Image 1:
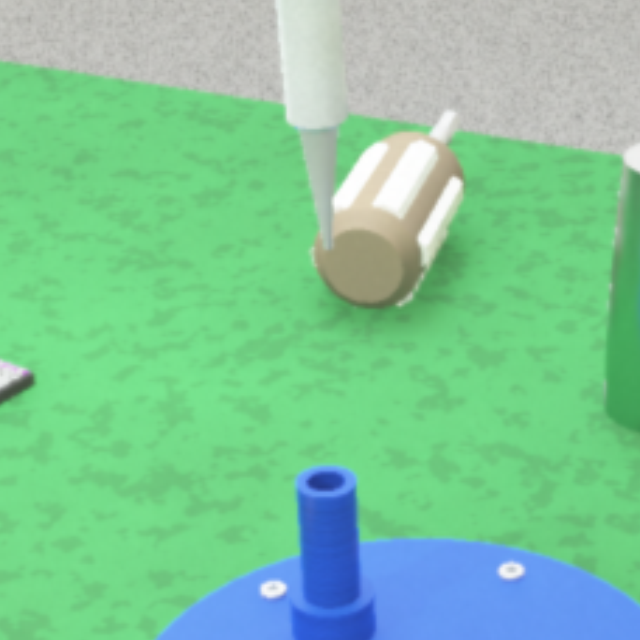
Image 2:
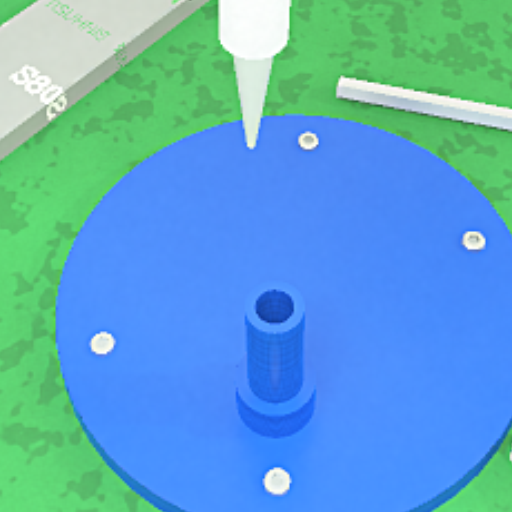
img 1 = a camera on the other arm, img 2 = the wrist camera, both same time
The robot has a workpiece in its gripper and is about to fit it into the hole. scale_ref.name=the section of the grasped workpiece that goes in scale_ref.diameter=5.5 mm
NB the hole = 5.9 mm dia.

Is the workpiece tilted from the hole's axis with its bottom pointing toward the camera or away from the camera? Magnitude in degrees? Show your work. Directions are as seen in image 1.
If it were straight, the workpiece would be seen about 65° from end-on
It's seen about 64° from end-on
Its tail end leans 65 - 64 = 1° toward the camera, so its bottom points away from the camera
Answer: away, 1 deg
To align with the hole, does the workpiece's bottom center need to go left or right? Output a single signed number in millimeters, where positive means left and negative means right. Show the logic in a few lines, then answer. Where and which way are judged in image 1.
Bottom at (328, 248), hole at (326, 481)
Gap along the axis ≈ 37.0 mm
Pushed straight in, it lands at (339, 473)
Its miss has a component of 13.5 px right
Scale that way ≈ 6.76 px/mm
Offset = 13.5 / 6.76 = 2.0 mm
Answer: +2.0
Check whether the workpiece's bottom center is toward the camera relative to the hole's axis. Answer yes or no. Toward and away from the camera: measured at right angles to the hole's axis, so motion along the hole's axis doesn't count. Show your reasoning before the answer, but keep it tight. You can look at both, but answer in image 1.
Image 1: bottom at (328, 248), hole at (326, 481)
Image 2: bottom at (251, 144), hole at (274, 306)
Let g be the gap along the axis, d the offset away from image 1's camera, and s the offset to the right in image 1
s ≈ 2.0 mm
In image 1 it looks 32.5 mm out along the axis: 0.85 g + 0.52 d = 32.5
In image 2 it looks 20.1 mm out along the axis: 0.55 g - 0.63 d + 0.55 s = 20.1
Solving: g = 37.0 mm, d = 2.1 mm
Answer: no
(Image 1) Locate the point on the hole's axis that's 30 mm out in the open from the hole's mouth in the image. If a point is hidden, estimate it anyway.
(316, 300)
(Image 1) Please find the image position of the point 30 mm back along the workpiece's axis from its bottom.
(311, 45)
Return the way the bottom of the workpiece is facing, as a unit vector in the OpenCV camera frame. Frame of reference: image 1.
[0.01, 0.85, 0.53]
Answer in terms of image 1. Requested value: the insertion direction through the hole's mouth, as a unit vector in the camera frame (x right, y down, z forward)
[-0.01, 0.86, 0.50]
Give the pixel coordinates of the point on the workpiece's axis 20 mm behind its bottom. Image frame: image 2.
(253, 33)
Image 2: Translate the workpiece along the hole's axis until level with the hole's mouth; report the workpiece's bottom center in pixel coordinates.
(256, 307)
